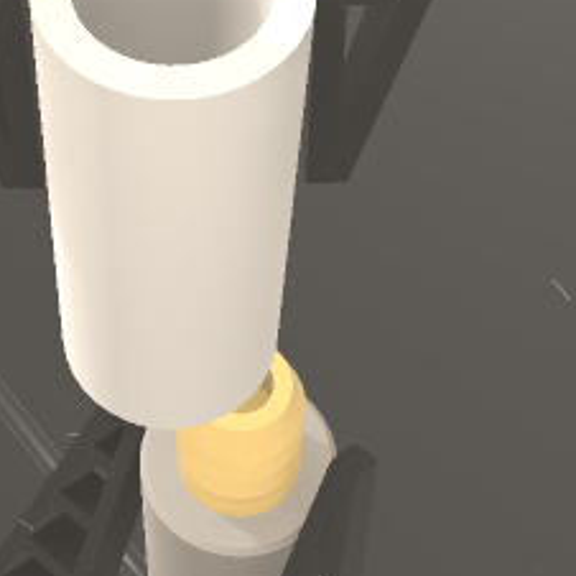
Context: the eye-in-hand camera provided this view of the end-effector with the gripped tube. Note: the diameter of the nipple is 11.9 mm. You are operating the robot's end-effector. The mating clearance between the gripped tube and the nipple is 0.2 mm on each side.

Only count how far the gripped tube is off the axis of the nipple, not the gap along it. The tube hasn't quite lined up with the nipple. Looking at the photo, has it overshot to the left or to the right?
It has overshot to the left.
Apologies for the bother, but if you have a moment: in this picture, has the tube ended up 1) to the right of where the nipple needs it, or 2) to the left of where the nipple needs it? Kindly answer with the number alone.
2
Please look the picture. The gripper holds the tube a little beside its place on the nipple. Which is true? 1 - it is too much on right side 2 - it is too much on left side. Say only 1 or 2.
2
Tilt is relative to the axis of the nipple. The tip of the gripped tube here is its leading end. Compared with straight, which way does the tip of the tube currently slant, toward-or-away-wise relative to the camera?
Away from the camera
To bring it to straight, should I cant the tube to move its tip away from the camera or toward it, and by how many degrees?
Tip toward the camera, 2°
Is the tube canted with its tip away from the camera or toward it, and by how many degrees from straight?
Tip away from the camera, 2°
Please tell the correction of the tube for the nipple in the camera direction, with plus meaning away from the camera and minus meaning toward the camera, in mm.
+4 mm
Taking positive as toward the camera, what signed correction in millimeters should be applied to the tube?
-4 mm
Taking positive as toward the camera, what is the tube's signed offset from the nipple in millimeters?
+4 mm
